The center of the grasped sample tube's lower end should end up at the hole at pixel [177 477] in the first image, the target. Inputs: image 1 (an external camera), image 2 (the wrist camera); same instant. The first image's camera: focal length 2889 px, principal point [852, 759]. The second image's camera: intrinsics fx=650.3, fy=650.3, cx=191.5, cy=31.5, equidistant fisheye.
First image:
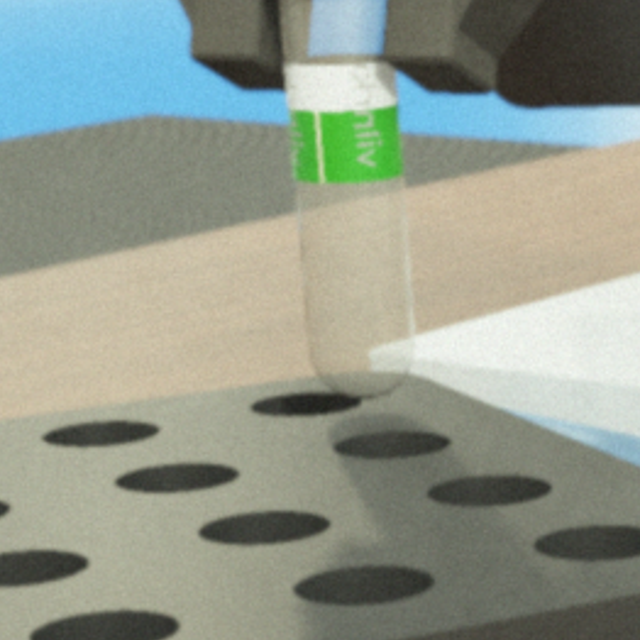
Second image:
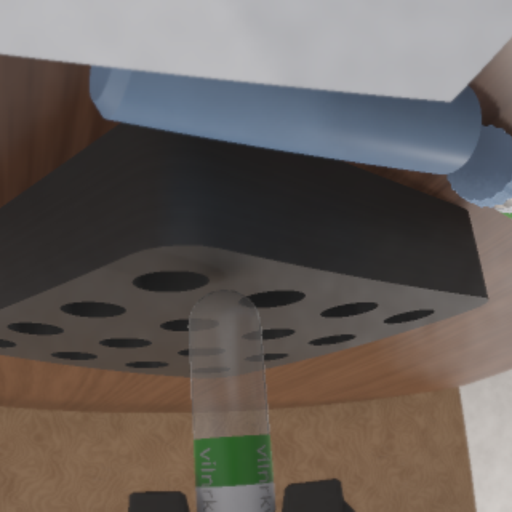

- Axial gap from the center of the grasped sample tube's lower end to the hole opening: 1.6 mm
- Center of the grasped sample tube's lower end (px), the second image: [222, 291]
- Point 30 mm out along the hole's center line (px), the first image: [148, 185]
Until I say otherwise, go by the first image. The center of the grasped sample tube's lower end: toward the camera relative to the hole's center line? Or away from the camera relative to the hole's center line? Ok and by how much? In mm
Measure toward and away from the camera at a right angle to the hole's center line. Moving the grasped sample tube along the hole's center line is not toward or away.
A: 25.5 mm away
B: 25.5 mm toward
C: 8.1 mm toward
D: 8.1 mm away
A
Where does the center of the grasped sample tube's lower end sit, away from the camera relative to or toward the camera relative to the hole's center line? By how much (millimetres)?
Away, 25.5 mm
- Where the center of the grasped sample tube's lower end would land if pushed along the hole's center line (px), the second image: [221, 282]
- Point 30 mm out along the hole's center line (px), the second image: [196, 463]
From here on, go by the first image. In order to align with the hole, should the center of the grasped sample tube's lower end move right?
No
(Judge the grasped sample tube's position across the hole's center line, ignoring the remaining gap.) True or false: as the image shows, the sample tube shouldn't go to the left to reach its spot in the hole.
False
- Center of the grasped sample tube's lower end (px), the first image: [365, 397]
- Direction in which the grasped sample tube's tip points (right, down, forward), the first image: [0.02, 0.94, 0.34]
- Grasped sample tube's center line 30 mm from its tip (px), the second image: [233, 469]
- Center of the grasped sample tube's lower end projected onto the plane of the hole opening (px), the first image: [366, 411]
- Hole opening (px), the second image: [189, 325]
